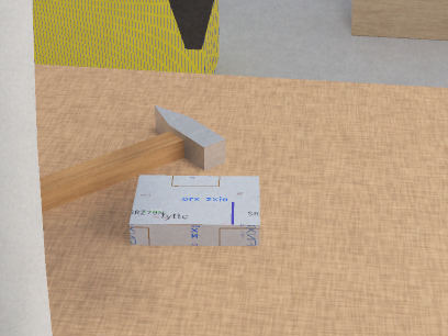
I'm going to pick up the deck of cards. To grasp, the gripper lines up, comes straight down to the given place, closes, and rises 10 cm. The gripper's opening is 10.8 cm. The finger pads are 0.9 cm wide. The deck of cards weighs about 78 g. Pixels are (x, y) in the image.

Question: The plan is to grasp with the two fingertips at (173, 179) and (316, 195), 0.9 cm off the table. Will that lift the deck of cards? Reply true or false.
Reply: false
